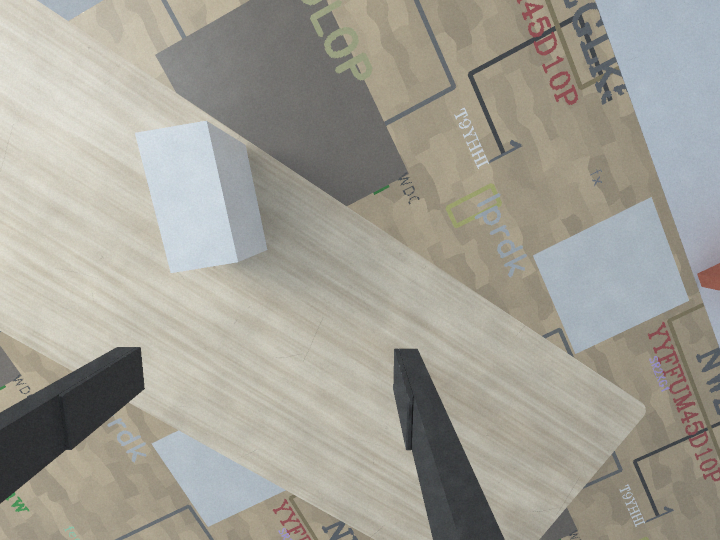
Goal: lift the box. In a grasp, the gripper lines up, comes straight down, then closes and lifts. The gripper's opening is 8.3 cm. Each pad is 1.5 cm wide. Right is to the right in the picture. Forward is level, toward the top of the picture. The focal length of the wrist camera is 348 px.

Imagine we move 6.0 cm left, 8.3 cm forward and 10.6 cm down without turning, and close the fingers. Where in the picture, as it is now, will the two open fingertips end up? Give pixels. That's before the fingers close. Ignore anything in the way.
[134, 157] and [275, 159]

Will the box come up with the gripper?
Yes.
